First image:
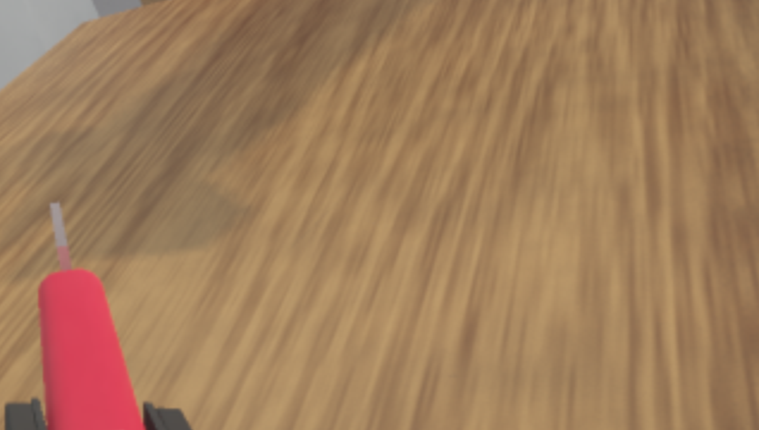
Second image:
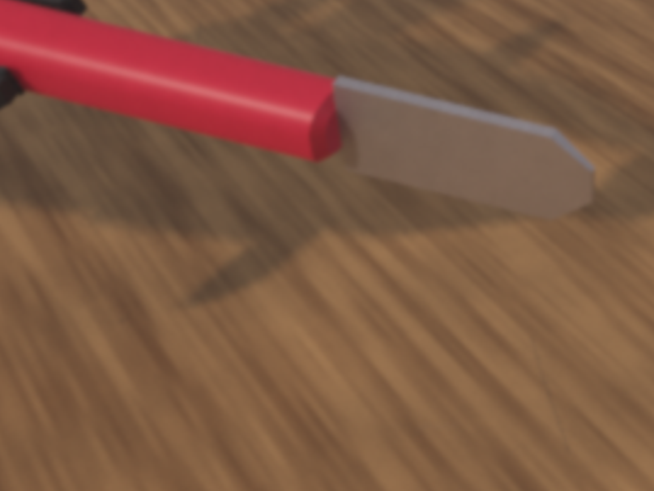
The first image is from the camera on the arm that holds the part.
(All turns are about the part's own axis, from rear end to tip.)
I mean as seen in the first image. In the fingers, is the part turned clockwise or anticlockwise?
anticlockwise

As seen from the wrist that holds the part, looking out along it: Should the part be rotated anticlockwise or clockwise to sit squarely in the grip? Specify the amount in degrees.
clockwise, 12°

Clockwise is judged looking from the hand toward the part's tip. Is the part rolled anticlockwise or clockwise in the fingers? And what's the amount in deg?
anticlockwise, 12°

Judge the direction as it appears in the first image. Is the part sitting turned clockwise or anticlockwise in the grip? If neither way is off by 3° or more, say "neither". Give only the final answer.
anticlockwise
